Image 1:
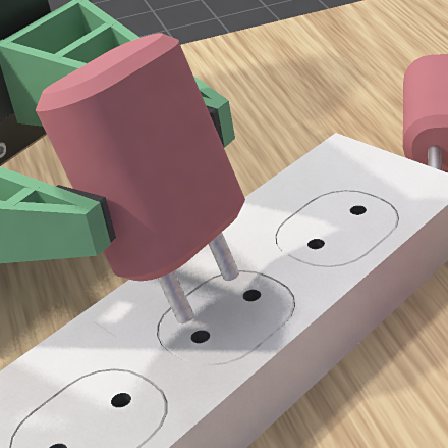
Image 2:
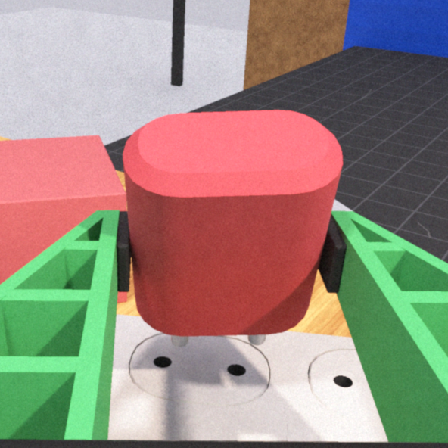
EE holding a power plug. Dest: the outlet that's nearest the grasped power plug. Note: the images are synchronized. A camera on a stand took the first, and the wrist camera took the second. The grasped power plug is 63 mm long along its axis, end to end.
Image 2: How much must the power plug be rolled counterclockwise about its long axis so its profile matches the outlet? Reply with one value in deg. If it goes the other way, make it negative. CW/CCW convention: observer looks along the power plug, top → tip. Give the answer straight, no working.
-9
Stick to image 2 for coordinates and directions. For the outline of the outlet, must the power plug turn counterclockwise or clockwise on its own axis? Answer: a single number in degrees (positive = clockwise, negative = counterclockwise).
+9
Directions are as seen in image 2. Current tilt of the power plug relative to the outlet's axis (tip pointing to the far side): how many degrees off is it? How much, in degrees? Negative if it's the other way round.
+21
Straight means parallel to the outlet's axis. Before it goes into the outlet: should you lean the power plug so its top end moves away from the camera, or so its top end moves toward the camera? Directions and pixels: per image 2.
away
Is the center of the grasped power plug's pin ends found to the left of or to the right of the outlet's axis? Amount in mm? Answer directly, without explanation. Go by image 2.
right, 4.3 mm
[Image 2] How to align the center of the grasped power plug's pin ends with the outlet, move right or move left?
left
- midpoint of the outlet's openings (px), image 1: (226, 315)
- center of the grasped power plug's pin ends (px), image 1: (210, 298)
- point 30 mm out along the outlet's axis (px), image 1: (211, 219)
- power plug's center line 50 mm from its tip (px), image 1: (128, 115)
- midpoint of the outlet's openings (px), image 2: (199, 365)
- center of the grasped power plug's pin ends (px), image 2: (218, 339)
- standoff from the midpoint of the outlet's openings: 8.8 mm
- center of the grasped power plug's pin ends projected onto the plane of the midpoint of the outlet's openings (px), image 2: (216, 368)
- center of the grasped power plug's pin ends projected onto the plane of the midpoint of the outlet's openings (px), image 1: (214, 324)
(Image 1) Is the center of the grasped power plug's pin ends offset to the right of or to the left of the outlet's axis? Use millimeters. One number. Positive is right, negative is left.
-3.4
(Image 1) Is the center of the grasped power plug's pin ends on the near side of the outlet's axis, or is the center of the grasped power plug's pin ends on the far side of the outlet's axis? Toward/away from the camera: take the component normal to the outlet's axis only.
near side
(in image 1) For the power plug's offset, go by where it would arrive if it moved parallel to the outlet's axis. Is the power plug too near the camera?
Yes
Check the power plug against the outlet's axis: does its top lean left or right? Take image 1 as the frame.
left
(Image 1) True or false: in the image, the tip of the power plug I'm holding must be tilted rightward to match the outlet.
False
